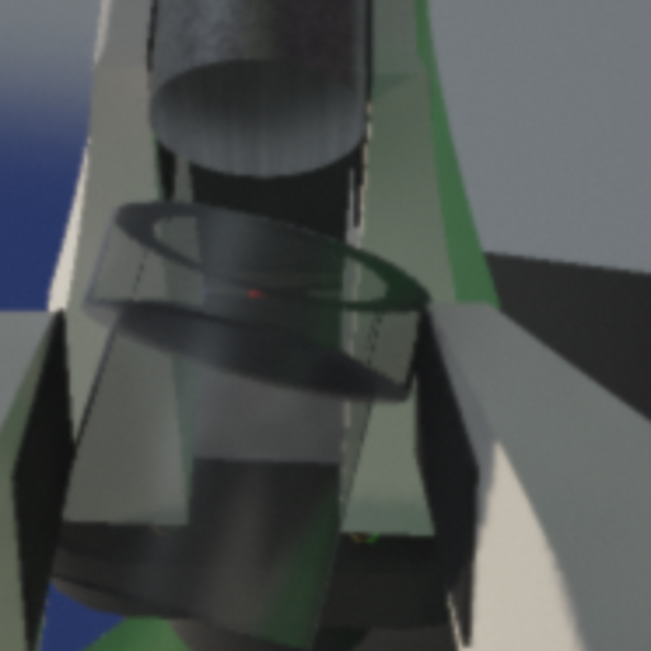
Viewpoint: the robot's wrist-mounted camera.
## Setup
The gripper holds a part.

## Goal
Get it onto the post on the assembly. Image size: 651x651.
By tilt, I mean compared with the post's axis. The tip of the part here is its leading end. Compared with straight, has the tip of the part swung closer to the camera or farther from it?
closer

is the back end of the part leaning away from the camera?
yes

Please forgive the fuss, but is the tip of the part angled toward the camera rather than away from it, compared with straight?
Yes

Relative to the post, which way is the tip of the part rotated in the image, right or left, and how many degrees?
Right, 13 degrees

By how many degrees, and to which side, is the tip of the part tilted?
13° to the right

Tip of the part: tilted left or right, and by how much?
Right by 13°

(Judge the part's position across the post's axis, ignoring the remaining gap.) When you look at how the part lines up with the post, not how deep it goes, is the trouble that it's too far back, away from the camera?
Yes

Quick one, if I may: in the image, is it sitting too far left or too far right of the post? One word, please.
right

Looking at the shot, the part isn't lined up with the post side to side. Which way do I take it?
Left
